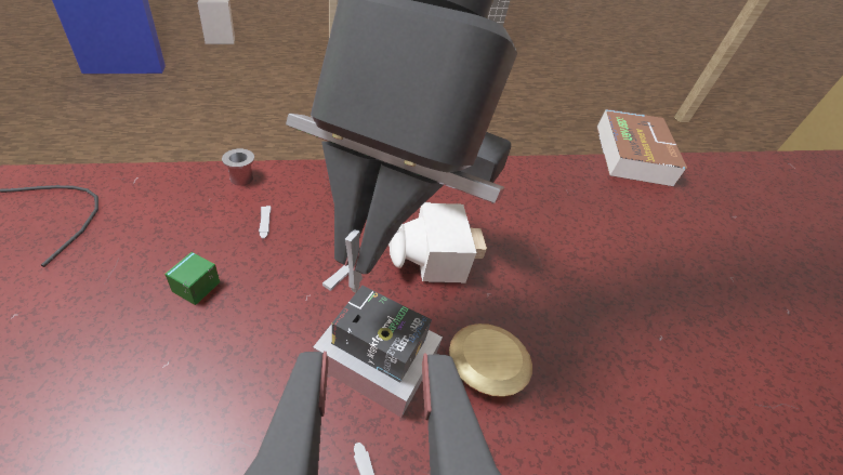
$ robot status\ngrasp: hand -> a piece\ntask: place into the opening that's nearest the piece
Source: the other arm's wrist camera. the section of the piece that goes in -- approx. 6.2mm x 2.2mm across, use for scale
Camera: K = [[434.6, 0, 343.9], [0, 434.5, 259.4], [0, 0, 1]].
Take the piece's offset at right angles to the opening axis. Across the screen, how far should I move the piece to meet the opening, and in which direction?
2 mm to the right
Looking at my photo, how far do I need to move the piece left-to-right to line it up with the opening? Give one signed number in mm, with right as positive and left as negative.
+2 mm
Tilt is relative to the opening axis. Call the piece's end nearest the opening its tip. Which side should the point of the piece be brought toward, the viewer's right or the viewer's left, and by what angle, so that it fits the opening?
The viewer's left, 6.1°
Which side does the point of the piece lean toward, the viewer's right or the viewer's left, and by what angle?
The viewer's right, 6.1°
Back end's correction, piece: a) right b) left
a
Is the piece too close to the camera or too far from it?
Too close
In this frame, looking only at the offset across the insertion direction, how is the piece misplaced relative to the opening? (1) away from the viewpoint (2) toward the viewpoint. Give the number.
2
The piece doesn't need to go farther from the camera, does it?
Yes, it does.
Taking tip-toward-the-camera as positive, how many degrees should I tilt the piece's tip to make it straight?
-2.8 degrees
